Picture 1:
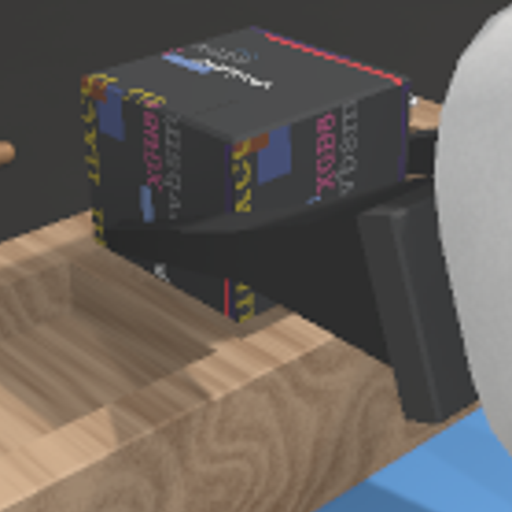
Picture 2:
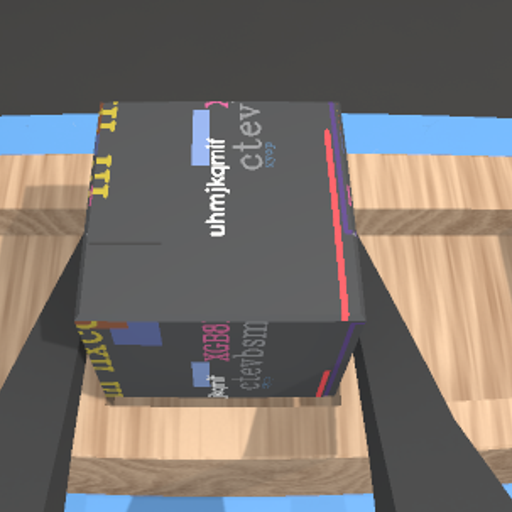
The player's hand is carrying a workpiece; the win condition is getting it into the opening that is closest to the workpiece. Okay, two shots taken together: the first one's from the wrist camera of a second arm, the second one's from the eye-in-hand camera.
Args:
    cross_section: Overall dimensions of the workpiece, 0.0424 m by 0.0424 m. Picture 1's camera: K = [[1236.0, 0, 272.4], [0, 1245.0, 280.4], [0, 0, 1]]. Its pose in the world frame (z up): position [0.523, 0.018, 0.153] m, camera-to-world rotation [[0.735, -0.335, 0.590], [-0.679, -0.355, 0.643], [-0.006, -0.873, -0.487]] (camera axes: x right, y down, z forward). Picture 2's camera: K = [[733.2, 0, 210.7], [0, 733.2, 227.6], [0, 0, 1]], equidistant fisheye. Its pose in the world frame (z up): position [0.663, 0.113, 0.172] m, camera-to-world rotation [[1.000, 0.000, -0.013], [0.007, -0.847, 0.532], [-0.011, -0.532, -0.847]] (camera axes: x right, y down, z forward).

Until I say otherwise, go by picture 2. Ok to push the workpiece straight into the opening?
Yes. It's lined up and straight, so guide it straight in.
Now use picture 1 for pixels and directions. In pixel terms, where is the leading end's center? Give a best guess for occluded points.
(248, 246)
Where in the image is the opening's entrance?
(250, 253)
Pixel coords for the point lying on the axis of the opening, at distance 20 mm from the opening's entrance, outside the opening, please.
(249, 158)
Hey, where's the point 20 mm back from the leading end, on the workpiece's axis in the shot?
(246, 150)
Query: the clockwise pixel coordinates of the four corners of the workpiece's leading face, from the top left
(100, 245), (256, 184), (398, 247), (239, 323)
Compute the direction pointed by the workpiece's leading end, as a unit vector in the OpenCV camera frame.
[0.01, 0.88, 0.48]
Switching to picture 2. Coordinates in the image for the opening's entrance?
(223, 301)
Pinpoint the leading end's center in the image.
(220, 297)
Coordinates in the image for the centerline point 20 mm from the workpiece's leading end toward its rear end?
(220, 245)
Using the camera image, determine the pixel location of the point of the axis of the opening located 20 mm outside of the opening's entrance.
(223, 250)
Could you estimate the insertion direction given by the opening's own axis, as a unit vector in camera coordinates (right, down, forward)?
[0.01, 0.53, 0.85]
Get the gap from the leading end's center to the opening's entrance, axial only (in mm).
1.8
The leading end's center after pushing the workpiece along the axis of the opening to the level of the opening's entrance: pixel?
(220, 301)
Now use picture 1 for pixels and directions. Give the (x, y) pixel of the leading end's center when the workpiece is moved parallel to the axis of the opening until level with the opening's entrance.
(248, 255)
